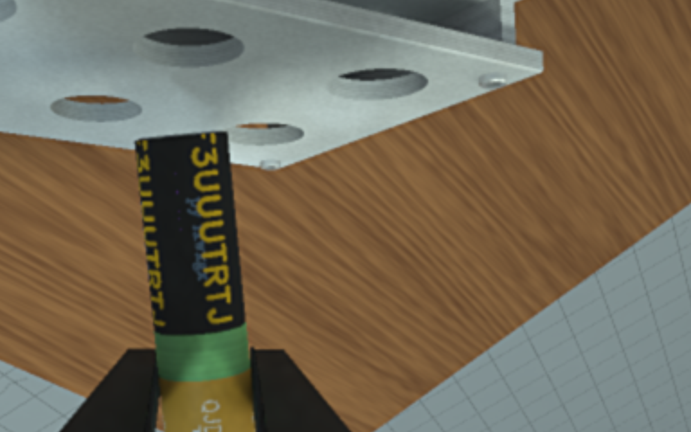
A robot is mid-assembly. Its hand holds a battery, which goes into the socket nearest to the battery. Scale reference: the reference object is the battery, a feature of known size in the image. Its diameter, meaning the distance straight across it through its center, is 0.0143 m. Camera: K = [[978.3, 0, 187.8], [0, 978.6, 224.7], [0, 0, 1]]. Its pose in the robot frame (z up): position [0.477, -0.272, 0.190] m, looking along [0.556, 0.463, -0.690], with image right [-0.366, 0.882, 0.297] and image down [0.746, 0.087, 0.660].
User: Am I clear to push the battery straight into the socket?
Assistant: No. Swing the battery's tail end 6.1° left and 14.6° to the near side, pivoting on its leading end. Move the battery 1 mm right and 3 mm to the near side. Then slide it straight in.
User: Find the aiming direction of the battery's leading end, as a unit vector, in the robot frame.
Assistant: [-0.75, -0.21, -0.63]
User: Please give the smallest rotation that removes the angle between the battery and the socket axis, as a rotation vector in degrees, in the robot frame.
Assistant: [9, -10, -8]
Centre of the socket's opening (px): (188, 48)
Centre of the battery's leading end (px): (180, 134)
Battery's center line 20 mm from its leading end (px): (193, 264)
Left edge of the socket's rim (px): (132, 48)
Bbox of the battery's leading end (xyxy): [134, 129, 227, 139]
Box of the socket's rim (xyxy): [132, 28, 244, 67]
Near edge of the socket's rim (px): (189, 27)
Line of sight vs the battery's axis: 89.2°
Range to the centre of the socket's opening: 15.0 cm
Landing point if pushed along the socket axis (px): (181, 55)
